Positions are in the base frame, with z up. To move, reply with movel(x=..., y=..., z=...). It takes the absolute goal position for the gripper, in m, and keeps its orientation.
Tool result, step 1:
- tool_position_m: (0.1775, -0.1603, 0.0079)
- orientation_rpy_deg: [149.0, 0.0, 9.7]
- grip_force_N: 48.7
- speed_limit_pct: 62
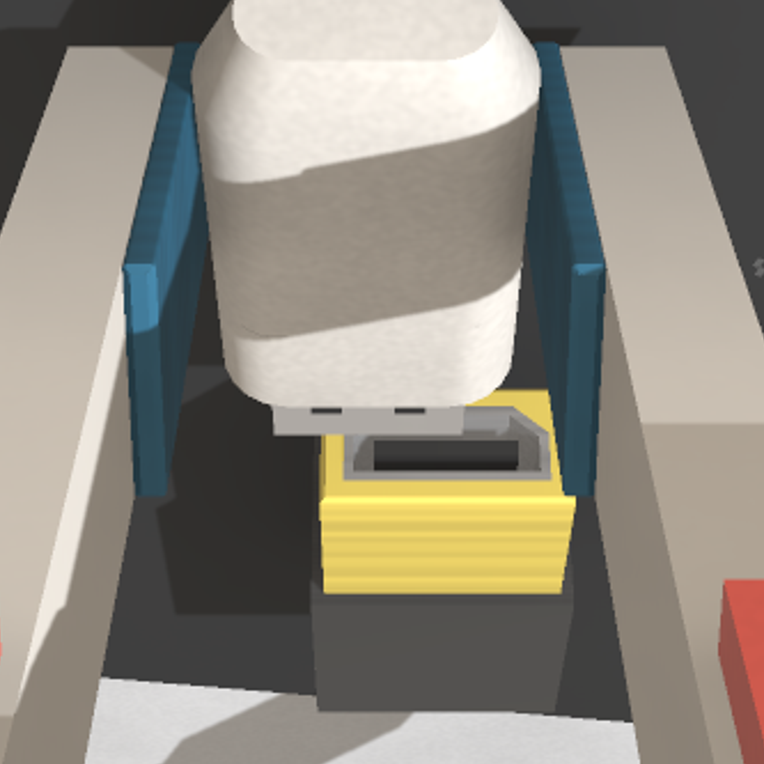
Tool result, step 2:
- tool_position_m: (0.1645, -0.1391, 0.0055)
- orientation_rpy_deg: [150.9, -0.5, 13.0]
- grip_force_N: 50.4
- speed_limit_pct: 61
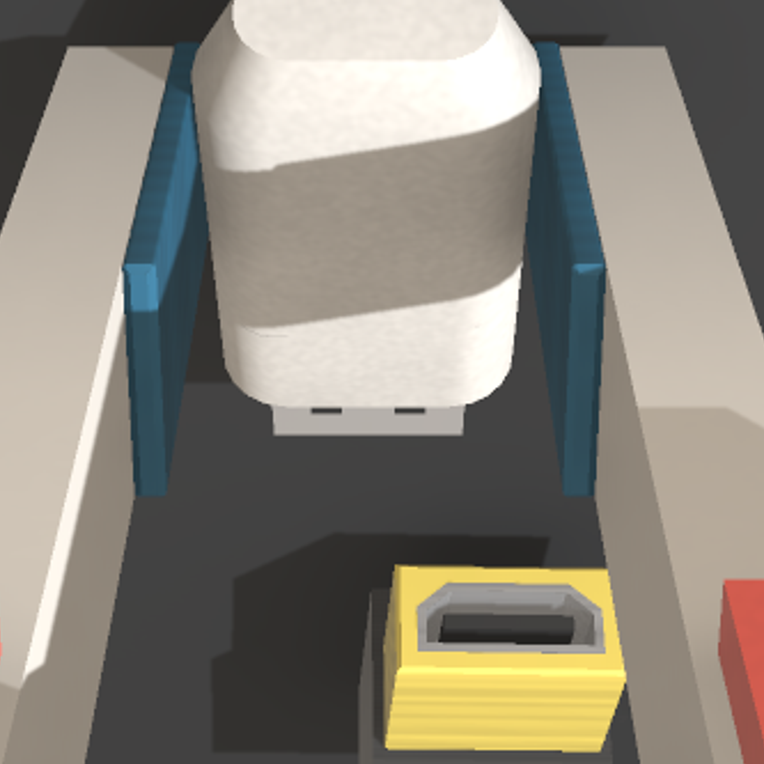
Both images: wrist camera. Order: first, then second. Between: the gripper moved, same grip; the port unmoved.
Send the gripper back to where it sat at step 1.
movel(x=0.1775, y=-0.1603, z=0.0079)
